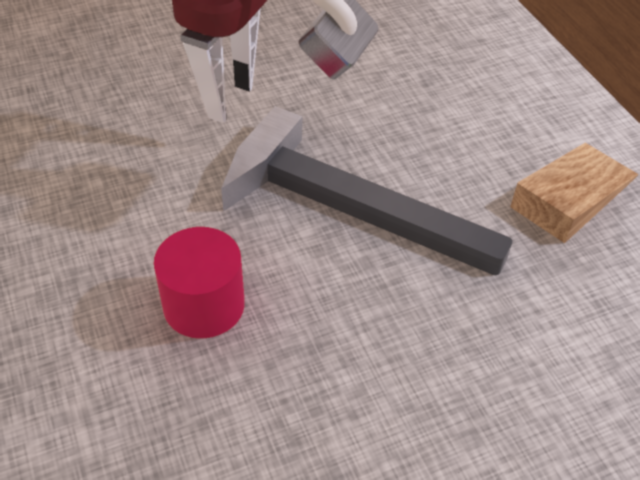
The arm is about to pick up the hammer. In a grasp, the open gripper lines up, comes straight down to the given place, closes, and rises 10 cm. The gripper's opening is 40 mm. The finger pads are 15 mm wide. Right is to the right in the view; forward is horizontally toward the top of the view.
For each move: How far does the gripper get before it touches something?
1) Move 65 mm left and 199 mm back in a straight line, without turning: All the way
